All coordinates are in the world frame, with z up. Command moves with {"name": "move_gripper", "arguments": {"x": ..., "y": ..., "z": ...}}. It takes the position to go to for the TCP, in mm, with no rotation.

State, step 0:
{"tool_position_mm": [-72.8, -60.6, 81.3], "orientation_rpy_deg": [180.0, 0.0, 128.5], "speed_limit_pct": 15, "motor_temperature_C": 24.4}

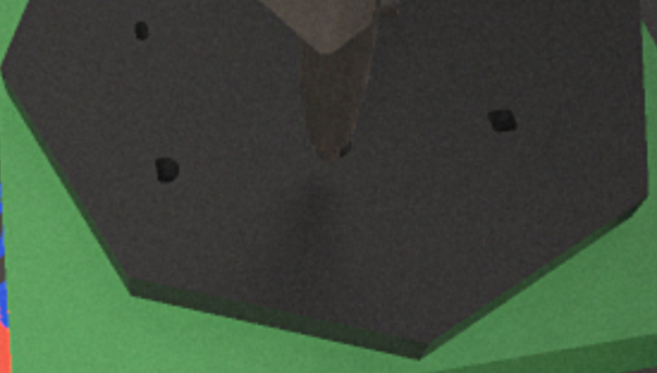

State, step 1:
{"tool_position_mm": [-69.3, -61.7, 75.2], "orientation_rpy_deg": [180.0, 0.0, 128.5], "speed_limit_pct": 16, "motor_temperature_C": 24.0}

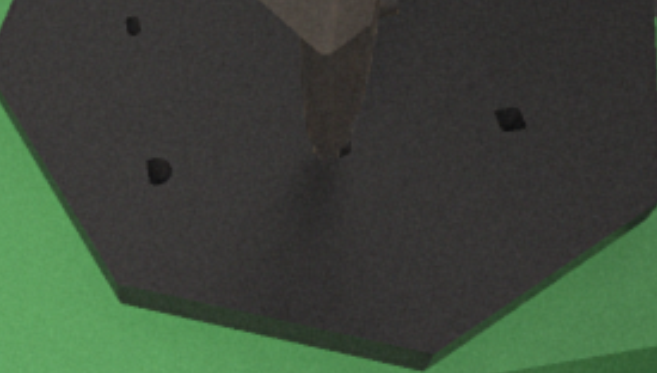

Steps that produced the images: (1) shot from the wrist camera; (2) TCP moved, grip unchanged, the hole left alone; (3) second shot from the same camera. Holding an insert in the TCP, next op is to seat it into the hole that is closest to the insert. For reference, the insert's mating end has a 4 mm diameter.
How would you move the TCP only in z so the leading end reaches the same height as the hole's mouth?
{"name": "move_gripper", "arguments": {"x": -69.3, "y": -61.7, "z": 74.9}}

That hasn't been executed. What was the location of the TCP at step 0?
[-72.8, -60.6, 81.3]
